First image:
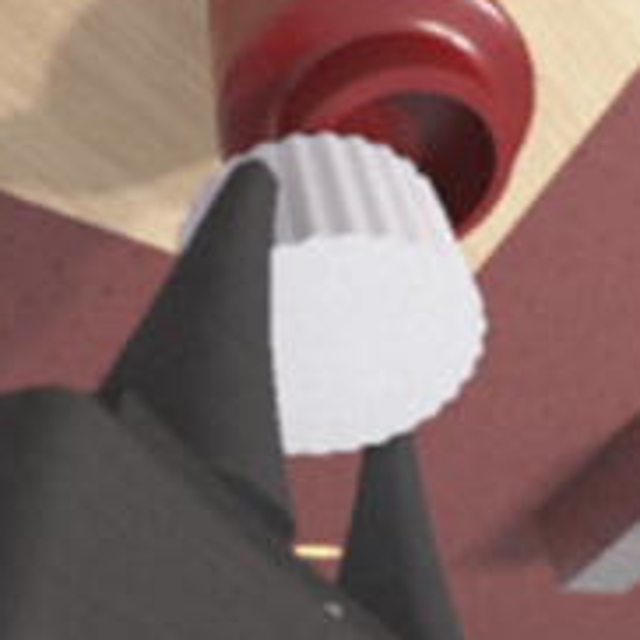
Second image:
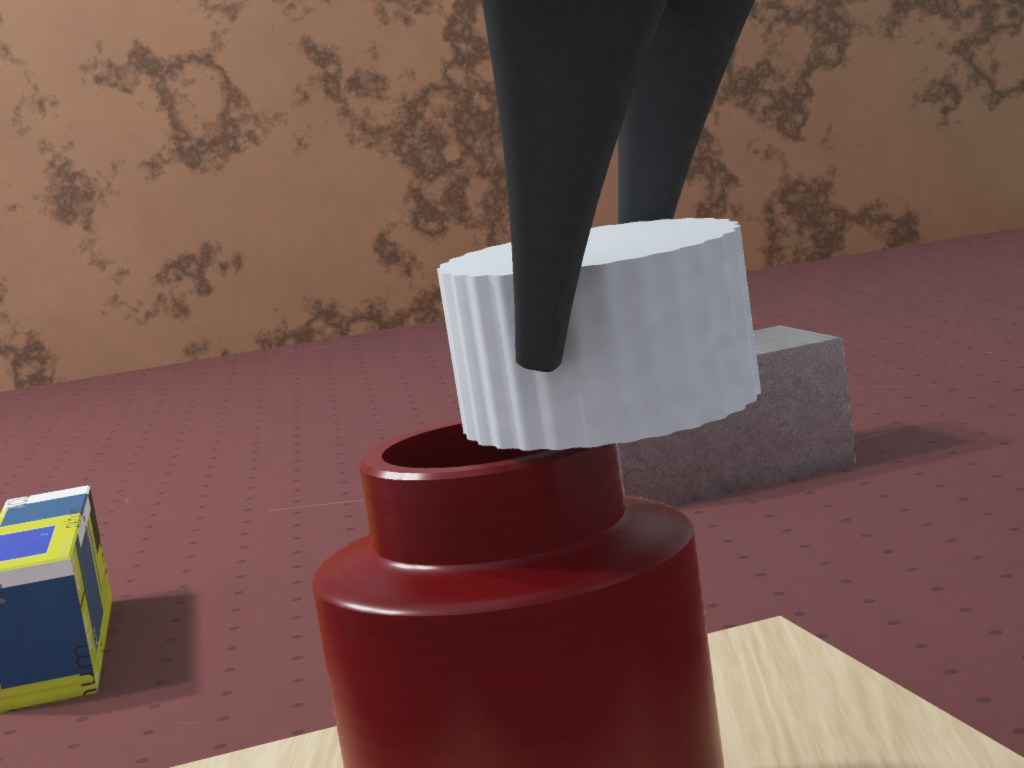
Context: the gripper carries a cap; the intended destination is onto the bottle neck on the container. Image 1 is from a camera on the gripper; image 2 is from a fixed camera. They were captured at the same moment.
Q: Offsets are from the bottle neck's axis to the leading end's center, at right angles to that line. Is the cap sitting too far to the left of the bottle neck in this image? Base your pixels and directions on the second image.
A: No
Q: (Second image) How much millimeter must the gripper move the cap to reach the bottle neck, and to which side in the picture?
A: 21.2 mm to the left
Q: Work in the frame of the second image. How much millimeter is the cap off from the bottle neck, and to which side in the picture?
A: 21.2 mm to the right
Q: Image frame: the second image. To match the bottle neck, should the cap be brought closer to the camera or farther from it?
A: Farther
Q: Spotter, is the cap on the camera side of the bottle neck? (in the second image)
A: Yes
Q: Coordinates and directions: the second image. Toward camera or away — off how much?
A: 2.3 mm toward the camera.
